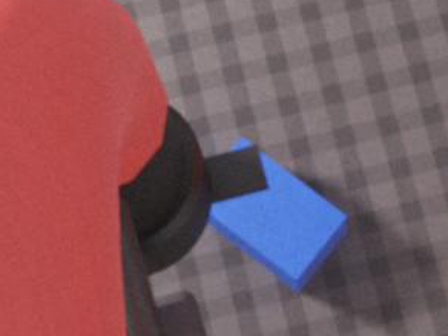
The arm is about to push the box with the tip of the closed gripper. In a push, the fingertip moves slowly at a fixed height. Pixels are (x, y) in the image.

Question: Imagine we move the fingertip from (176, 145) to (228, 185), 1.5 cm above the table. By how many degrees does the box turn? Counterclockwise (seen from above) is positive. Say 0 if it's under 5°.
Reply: 0
